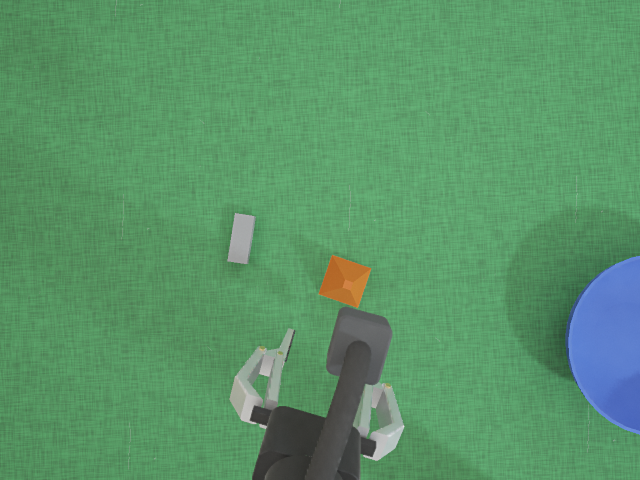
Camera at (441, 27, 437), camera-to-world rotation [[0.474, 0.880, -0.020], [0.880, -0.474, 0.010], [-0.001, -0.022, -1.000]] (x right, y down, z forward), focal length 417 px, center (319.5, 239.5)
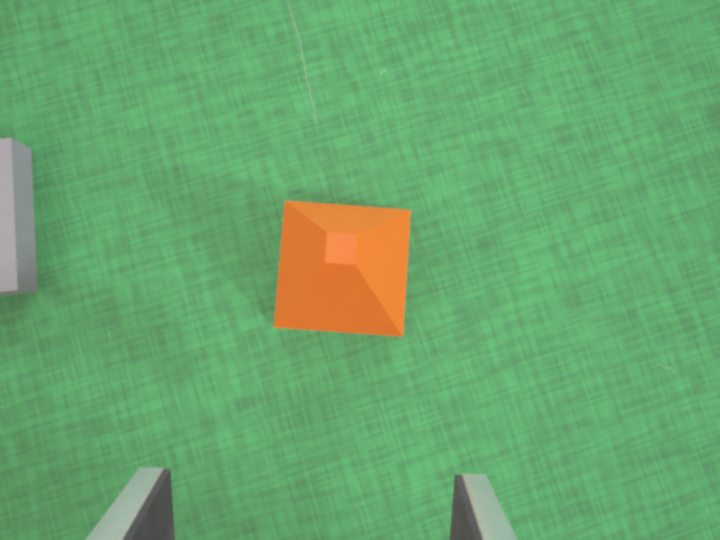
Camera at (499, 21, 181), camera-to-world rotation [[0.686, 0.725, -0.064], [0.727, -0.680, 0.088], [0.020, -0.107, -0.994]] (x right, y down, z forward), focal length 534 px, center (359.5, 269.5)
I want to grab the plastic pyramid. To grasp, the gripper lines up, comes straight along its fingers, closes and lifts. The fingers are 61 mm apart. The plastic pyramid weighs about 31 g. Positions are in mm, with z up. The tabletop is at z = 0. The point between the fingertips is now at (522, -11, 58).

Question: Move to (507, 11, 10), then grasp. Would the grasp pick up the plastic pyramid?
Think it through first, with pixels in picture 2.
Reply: Open fingertips: (244, 368) and (438, 372)
Their height above the table: 10 mm
Way in: clear.
Between the pads: nothing. They close 10 mm to the side of it.
Answer: No.
